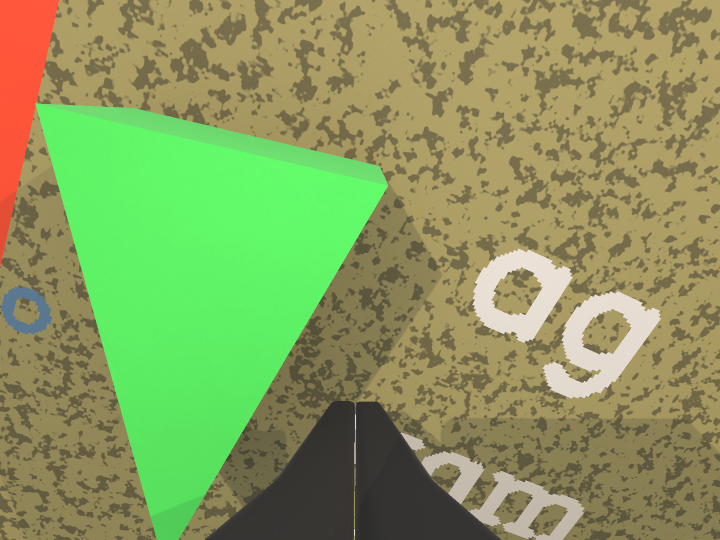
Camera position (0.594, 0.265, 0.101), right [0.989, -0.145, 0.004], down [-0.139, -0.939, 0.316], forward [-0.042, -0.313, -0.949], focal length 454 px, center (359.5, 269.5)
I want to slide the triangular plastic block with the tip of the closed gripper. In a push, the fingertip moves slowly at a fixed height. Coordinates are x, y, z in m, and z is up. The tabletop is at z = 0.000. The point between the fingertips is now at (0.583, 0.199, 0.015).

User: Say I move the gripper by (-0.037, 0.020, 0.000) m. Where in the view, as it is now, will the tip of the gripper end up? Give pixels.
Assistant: (171, 376)

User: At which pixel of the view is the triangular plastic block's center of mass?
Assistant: (221, 285)

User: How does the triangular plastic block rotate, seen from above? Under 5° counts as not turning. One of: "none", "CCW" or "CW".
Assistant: CW

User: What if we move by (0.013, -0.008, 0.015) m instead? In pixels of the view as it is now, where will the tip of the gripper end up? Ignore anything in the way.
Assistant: (423, 502)
